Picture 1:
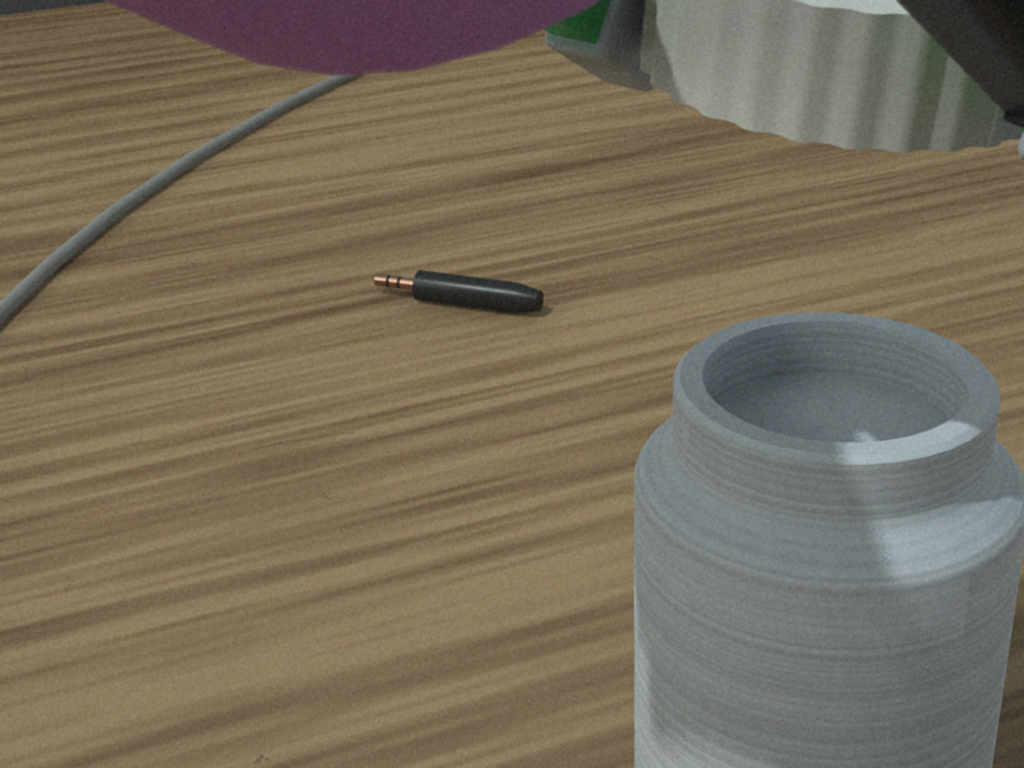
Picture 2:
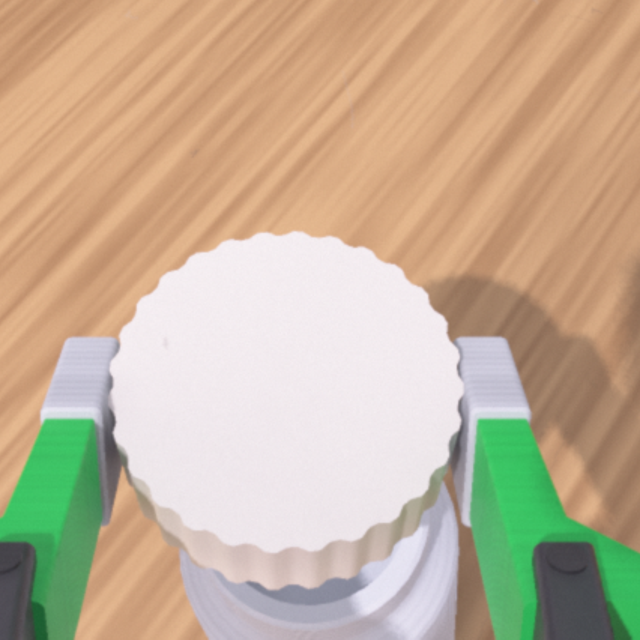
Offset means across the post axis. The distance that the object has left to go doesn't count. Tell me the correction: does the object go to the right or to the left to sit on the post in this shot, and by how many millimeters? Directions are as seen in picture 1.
To the right, 1.1 millimeters

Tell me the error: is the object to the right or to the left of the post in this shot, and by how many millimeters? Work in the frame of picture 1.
To the left, 1.1 millimeters

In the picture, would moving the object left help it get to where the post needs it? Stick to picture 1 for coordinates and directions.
No

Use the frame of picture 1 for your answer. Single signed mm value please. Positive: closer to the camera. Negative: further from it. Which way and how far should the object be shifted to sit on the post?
-3.5

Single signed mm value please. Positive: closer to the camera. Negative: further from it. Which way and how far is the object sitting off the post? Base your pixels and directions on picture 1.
3.5

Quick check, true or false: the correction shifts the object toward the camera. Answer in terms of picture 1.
False

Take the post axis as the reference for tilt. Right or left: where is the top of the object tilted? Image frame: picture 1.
right

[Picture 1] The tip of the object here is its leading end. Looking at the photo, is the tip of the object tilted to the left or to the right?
To the left.

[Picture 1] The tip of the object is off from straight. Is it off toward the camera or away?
away
